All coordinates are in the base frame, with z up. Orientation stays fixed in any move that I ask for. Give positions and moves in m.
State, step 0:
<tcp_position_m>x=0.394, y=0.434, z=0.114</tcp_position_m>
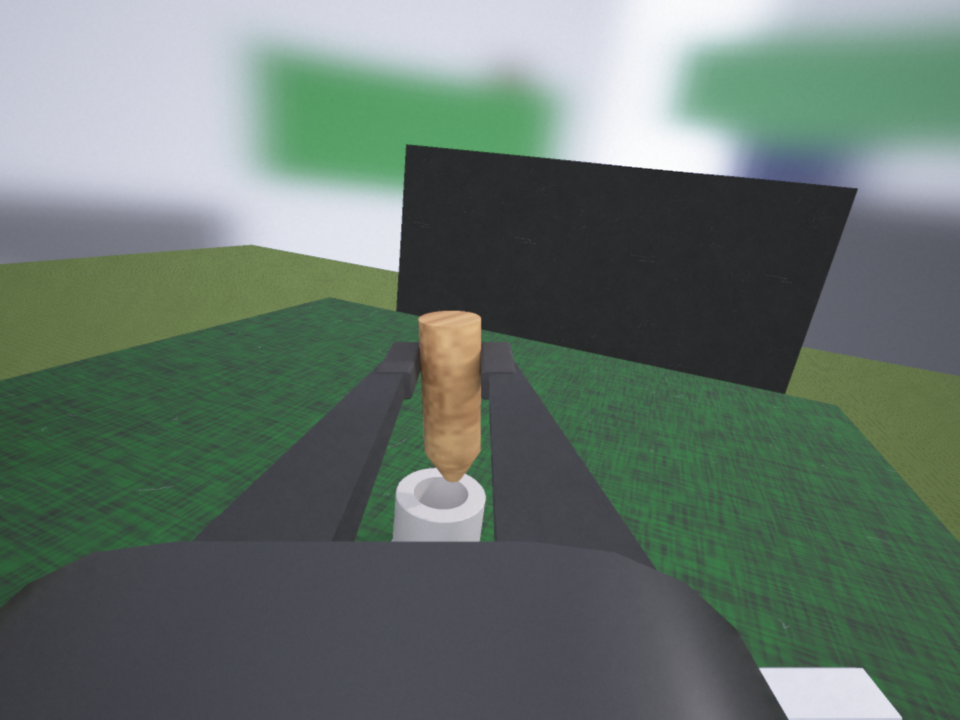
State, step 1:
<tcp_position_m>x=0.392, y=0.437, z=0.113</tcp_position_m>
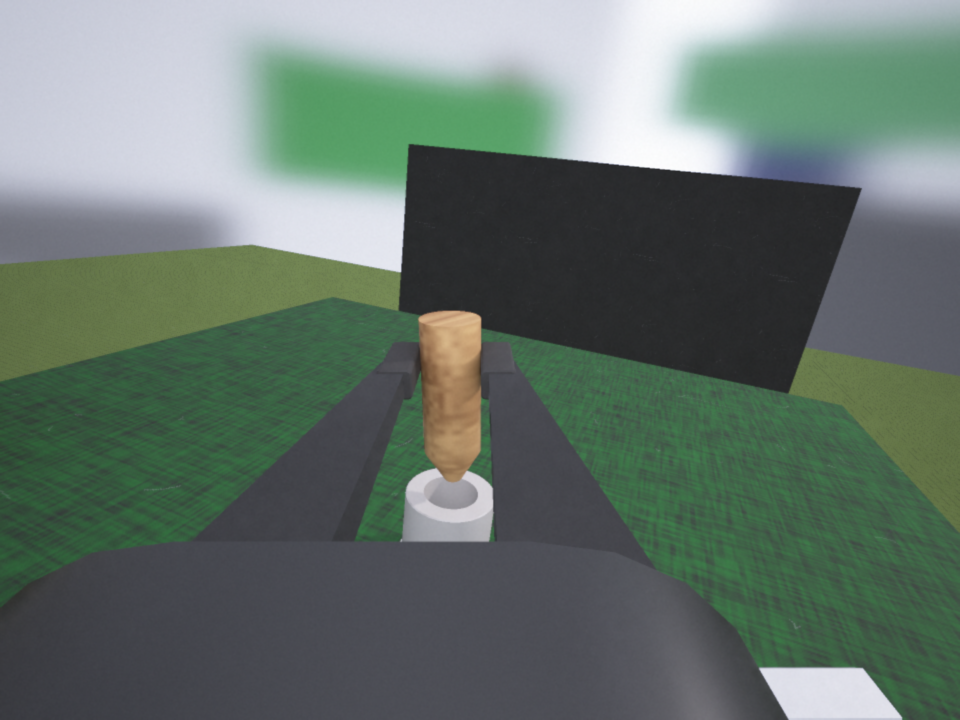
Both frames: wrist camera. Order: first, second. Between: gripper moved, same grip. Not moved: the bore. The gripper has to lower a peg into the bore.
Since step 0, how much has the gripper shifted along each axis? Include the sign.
x=-0.002, y=0.003, z=-0.001
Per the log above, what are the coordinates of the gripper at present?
x=0.392, y=0.437, z=0.113
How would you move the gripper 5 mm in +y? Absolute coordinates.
x=0.392, y=0.442, z=0.113
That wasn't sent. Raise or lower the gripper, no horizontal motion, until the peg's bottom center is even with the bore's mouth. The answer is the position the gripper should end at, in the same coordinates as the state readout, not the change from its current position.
x=0.392, y=0.437, z=0.105
